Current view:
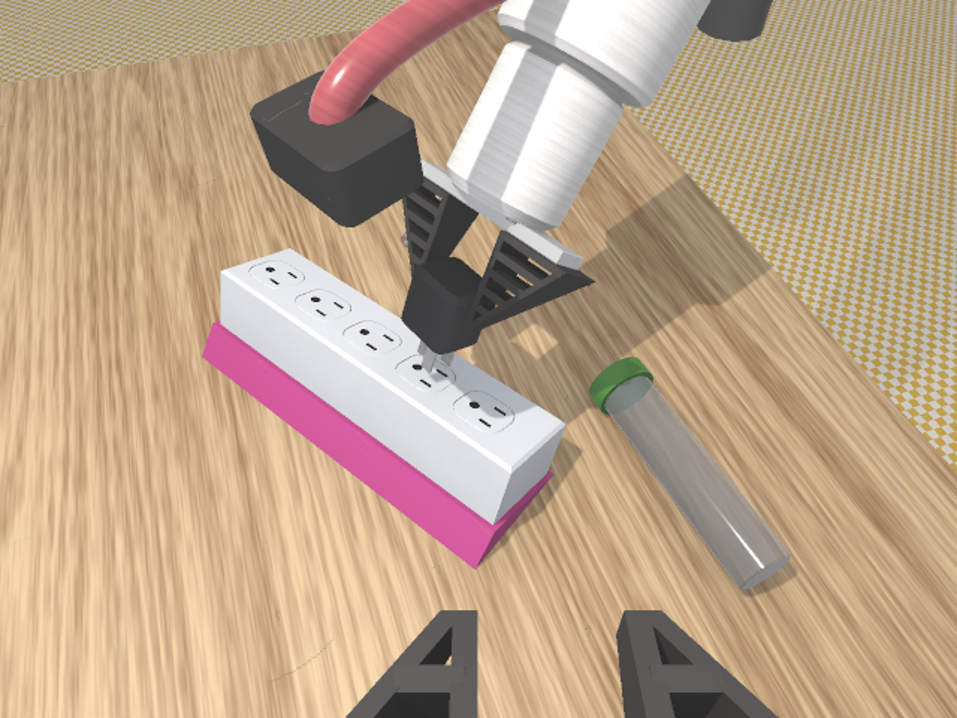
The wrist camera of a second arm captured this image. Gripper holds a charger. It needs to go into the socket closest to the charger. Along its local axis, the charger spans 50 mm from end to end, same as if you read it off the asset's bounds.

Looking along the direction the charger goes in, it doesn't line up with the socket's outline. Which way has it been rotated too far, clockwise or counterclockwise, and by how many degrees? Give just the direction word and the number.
clockwise 10
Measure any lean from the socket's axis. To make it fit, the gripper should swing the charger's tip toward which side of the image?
Right
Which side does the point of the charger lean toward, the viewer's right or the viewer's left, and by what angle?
The viewer's left, 4°
